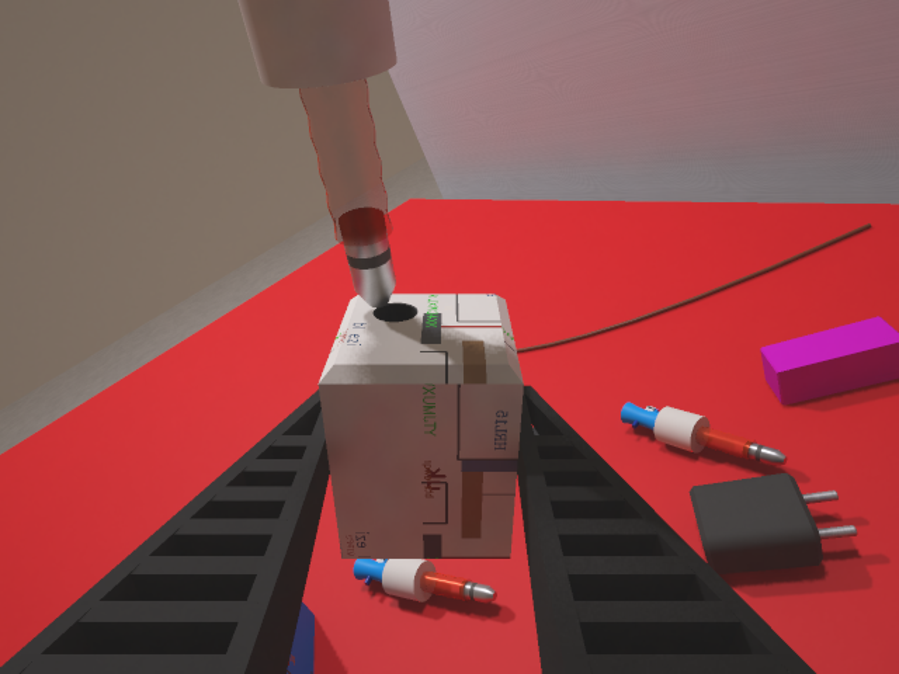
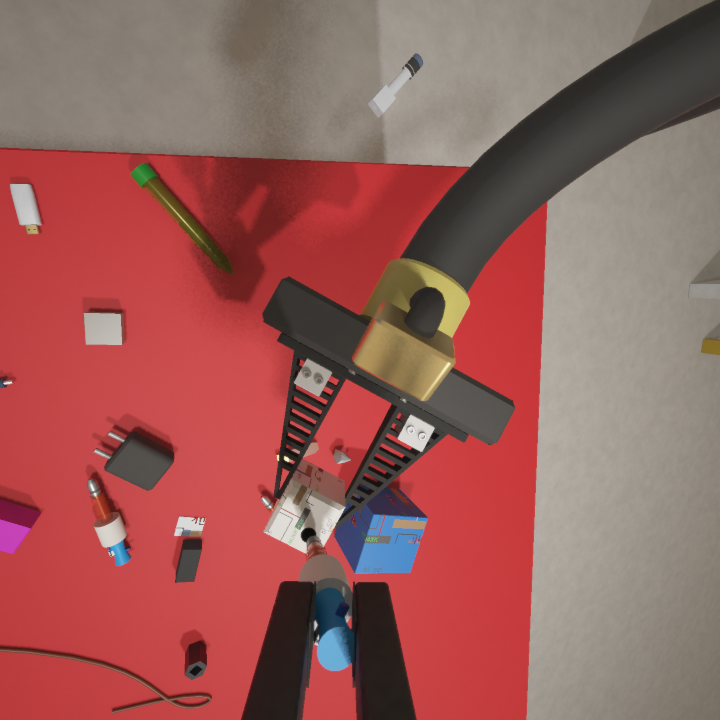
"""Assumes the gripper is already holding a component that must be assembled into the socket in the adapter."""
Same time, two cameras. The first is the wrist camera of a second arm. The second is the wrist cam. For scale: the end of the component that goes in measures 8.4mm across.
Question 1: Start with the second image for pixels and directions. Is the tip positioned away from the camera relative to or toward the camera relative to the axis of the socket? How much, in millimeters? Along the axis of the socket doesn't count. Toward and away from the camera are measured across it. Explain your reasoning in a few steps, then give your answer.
The second image: tip at (313, 540), socket at (308, 535)
The first image: tip at (378, 301), socket at (395, 312)
Let g be the gap along the axis, d the offset away from the second image's camera, and s the offset to the right in the second image
s ≈ 3.0 mm
In the second image it looks 2.3 mm out along the axis: 0.46 g + 0.89 d - 0.01 s = 2.3
In the first image it looks 2.3 mm out along the axis: 0.9 g + 0.42 d - 0.1 s = 2.3
Solving: g = 2.2 mm, d = 1.5 mm
So: Away, 1.5 mm
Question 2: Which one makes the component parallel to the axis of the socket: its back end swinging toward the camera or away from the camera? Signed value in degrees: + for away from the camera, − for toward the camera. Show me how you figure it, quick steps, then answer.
Tip at (313, 540)
50 mm back along its center line: (323, 585)
If it were straight, that would be at (303, 599)
The difference has a component of 15.3 px toward the camera
At about 2.25 px/mm, that's 15.3 / 2.25 = 6.8 mm
Its back end leans asin(6.8 / 50) = 8° that way, so its tip points away from the camera
So: +8
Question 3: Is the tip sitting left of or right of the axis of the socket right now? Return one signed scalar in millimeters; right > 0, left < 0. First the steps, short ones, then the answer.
Tip at (313, 540), socket at (308, 535)
Gap along the axis ≈ 2.1 mm
Pushed straight in, it lands at (313, 538)
Its miss has a component of 5.3 px right
Scale that way ≈ 1.74 px/mm
Offset = 5.3 / 1.74 = 3.0 mm
So: +3.0
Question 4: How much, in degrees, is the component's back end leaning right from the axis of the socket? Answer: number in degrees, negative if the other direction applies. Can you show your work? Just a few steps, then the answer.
Tip at (313, 540)
50 mm back along its center line: (323, 585)
If it were straight, that would be at (303, 599)
The difference has a component of 16.7 px right
At about 2.29 px/mm, that's 16.7 / 2.29 = 7.3 mm
Its back end leans asin(7.3 / 50) = 8° that way, so its tip points left
So: +8
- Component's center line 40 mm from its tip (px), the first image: (335, 96)
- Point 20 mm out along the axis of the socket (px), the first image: (390, 216)
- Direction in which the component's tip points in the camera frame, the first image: [0.09, 0.78, 0.62]
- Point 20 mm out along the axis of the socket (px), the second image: (305, 554)
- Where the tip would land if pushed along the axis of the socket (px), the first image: (379, 311)
